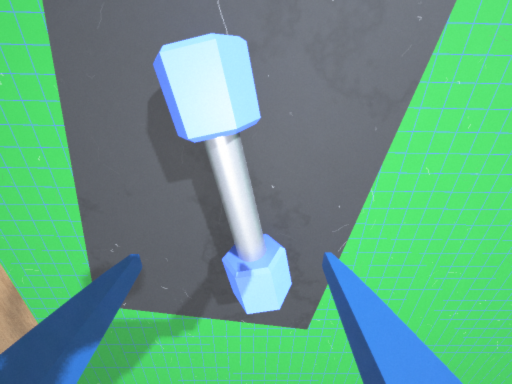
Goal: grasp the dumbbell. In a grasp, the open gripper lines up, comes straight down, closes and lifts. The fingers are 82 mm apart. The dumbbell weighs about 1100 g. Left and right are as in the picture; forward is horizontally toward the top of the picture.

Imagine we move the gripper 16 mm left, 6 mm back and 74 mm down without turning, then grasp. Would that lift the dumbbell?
Yes.

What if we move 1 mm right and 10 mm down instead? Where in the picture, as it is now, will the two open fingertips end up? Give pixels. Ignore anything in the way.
(152, 245) and (319, 244)

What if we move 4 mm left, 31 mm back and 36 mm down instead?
(171, 257) and (295, 256)

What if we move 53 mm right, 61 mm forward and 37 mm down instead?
(257, 107) and (426, 107)

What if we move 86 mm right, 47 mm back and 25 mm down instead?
(308, 288) and (434, 287)

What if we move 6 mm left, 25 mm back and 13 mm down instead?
(150, 278) and (300, 277)

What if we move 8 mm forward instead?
(136, 246) and (325, 245)

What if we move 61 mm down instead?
(181, 198) and (298, 197)
